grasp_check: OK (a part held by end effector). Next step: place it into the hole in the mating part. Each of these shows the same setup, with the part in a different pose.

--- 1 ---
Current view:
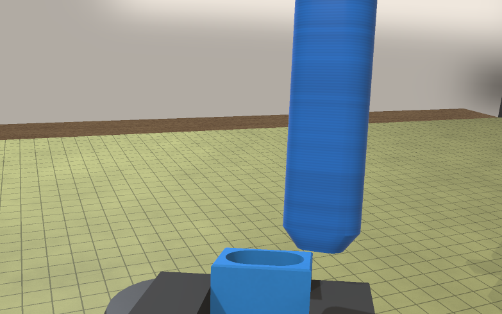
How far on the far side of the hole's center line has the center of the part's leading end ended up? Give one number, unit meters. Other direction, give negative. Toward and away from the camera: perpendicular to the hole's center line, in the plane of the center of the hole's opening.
-0.0099
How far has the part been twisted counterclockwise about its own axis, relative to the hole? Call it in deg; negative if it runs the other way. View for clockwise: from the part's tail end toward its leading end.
-16
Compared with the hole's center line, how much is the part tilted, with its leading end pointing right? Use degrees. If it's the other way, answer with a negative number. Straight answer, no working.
-1
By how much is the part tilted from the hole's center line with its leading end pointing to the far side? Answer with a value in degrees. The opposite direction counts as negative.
-1
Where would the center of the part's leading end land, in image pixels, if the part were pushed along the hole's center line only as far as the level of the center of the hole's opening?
[318, 272]

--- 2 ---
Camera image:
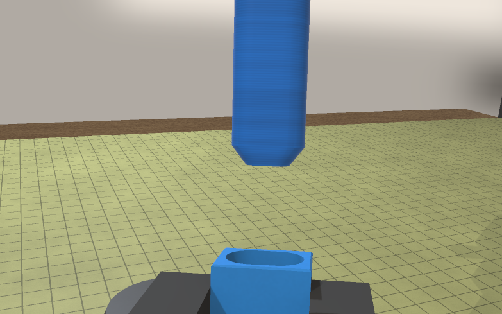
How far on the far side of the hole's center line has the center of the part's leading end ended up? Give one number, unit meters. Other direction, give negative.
0.0000
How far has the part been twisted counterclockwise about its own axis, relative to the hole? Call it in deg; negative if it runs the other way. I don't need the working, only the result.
0
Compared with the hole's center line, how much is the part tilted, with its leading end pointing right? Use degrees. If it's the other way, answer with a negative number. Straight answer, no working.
0
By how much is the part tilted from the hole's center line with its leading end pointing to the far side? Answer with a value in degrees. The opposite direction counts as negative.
0
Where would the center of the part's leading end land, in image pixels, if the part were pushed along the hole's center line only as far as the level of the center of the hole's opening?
[264, 257]

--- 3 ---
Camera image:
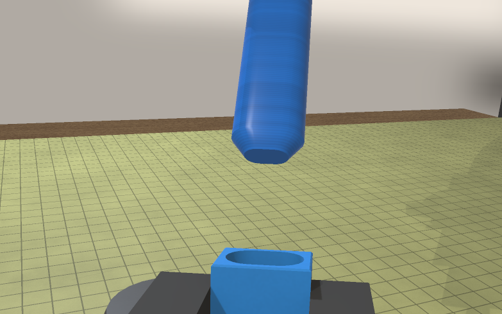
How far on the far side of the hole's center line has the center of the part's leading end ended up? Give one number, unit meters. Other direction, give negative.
-0.0021
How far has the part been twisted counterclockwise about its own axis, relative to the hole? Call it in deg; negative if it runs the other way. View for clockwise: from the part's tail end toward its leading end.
2
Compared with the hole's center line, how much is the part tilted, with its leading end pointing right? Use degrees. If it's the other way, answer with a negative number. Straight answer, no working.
-3
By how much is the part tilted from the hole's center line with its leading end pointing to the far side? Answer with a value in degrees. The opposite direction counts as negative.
-35
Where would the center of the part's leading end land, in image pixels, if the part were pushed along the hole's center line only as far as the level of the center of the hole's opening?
[263, 260]

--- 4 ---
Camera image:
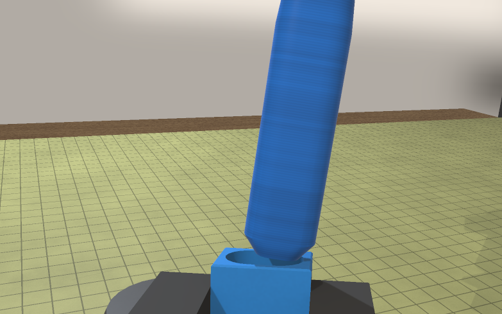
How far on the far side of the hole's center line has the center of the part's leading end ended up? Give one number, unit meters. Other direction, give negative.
-0.0006
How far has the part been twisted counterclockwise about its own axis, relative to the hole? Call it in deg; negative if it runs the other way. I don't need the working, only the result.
4
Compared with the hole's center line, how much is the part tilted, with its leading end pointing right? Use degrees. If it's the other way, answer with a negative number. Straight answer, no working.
-7
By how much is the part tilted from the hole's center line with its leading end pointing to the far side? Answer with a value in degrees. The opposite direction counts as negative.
3
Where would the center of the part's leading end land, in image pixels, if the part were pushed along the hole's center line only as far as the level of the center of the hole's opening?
[276, 258]

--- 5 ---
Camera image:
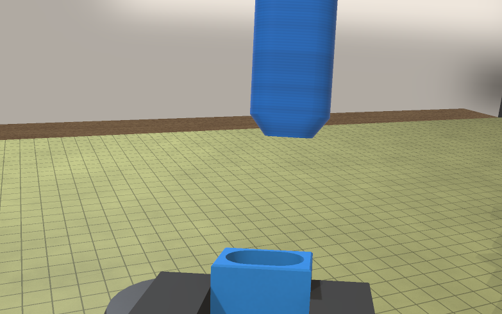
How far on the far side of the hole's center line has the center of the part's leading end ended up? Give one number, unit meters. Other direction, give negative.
-0.0090
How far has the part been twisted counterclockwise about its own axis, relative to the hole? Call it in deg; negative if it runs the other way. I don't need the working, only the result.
0
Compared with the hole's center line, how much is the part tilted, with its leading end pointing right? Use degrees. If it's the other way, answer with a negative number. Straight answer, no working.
-1
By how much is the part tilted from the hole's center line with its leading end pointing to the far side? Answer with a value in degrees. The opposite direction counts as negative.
-1
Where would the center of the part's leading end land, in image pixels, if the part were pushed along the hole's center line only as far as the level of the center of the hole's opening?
[283, 270]

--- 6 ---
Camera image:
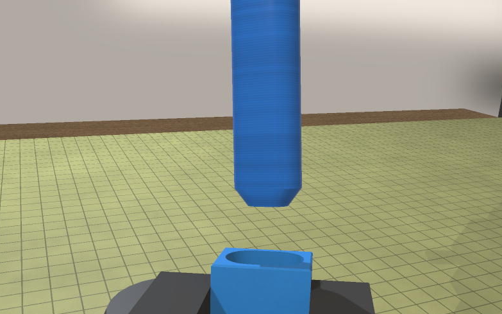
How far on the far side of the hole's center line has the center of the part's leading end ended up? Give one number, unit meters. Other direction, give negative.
0.0035
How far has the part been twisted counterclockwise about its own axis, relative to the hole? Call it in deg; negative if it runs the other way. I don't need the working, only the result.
-20
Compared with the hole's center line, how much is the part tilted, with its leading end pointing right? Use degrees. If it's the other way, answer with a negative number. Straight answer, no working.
3
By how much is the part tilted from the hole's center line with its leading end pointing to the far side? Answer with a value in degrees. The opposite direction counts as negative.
-4
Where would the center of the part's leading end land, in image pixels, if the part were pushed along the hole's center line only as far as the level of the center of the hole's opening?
[266, 253]

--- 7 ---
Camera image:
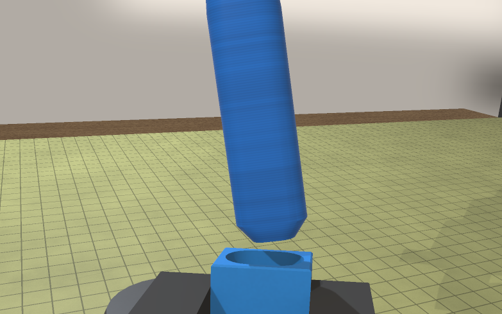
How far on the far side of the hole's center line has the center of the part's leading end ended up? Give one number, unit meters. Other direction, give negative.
-0.0001
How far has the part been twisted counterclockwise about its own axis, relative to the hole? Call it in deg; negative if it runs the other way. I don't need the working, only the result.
0
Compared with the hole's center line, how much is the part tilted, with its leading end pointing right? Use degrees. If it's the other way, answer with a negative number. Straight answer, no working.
9
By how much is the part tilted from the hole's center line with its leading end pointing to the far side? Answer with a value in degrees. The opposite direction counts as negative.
-1
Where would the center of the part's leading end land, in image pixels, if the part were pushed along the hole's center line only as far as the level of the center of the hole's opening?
[273, 257]

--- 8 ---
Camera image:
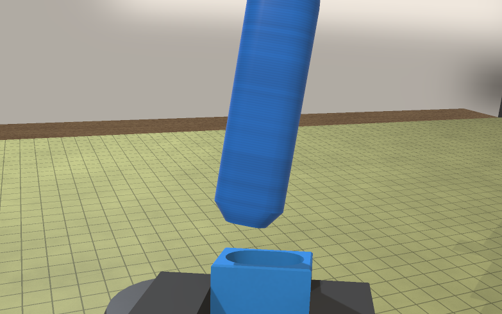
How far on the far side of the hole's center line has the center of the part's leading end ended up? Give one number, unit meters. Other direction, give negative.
0.0030
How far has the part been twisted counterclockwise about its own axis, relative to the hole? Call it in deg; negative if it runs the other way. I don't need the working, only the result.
-4
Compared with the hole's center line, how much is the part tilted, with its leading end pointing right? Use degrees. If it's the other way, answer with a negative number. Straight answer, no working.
-8
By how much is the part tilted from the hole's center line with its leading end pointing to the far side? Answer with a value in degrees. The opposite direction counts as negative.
-1
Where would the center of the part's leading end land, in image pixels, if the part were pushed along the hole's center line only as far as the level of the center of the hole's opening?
[245, 253]
